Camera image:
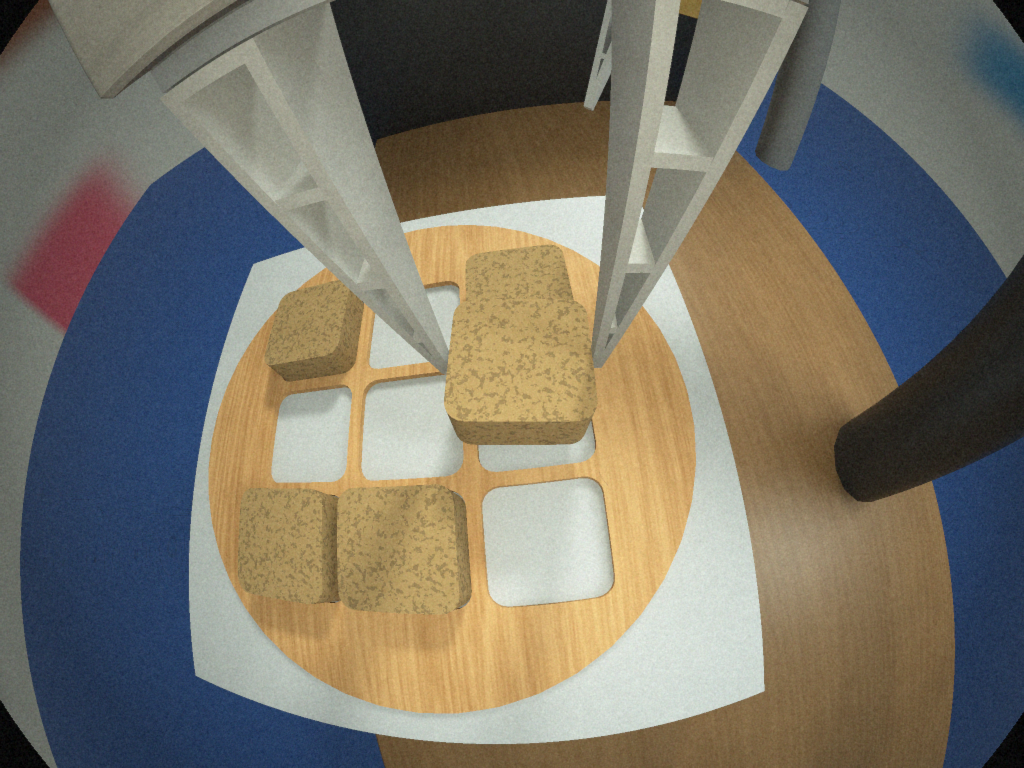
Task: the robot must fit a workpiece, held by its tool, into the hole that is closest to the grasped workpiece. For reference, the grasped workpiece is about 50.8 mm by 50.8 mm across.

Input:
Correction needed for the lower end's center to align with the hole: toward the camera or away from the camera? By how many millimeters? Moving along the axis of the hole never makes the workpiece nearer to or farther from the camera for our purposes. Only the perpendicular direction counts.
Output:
toward, 3 mm
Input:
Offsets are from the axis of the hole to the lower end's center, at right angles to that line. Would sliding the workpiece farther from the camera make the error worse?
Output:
Yes
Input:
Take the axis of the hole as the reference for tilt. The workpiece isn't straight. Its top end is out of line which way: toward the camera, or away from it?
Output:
away
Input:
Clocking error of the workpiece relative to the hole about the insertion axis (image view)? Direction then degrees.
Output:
CW 5 deg
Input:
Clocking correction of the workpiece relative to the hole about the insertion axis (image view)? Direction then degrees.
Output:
CCW 5 deg
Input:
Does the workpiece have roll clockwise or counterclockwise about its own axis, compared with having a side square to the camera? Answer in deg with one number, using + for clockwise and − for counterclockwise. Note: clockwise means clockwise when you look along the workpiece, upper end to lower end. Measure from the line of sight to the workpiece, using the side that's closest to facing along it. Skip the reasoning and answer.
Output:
0
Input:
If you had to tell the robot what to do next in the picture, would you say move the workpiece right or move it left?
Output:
I'd say move it right.
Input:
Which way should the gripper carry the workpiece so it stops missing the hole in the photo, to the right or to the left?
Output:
It should carry it to the right.
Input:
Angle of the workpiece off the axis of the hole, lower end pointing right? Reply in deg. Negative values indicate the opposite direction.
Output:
-5
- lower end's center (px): (520, 384)
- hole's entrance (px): (532, 411)
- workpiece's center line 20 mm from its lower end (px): (520, 358)
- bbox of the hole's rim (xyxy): [473, 354, 598, 473]
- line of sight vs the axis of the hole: 21 degrees
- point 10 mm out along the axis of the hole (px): (531, 402)
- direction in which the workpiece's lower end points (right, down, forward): [0.01, 0.49, 0.87]
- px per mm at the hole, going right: 2.2
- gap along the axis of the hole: 22 mm
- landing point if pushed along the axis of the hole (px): (524, 405)
